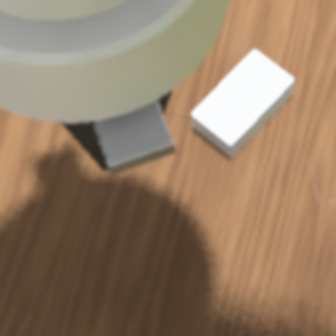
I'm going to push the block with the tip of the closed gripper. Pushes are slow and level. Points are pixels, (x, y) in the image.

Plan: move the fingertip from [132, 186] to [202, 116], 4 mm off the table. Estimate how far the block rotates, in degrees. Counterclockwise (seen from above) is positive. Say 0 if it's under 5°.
-22
